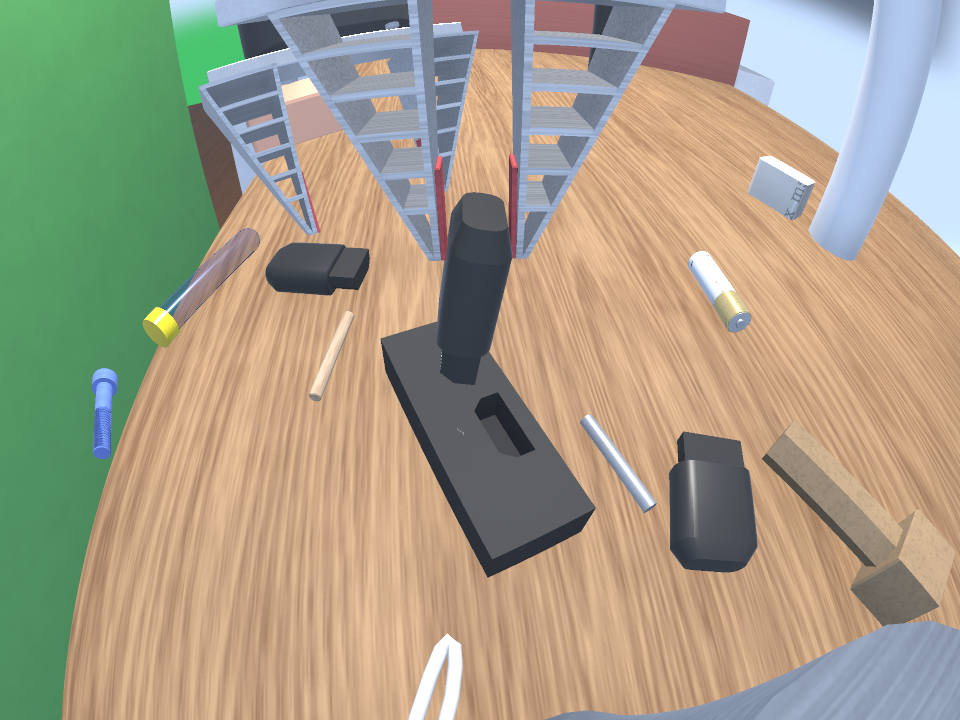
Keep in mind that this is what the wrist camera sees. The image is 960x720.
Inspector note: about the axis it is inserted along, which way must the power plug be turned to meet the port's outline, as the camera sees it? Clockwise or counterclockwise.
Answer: counterclockwise
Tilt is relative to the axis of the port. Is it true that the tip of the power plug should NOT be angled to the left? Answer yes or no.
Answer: yes
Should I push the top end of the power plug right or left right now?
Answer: Left
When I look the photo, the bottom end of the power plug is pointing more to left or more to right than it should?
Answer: left
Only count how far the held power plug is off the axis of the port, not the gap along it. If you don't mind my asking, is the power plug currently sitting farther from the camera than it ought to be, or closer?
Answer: farther
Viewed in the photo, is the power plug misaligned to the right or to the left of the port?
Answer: Left
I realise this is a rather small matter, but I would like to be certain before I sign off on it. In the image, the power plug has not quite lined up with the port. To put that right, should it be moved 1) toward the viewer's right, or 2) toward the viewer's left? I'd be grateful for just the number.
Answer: 1
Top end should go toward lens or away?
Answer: toward
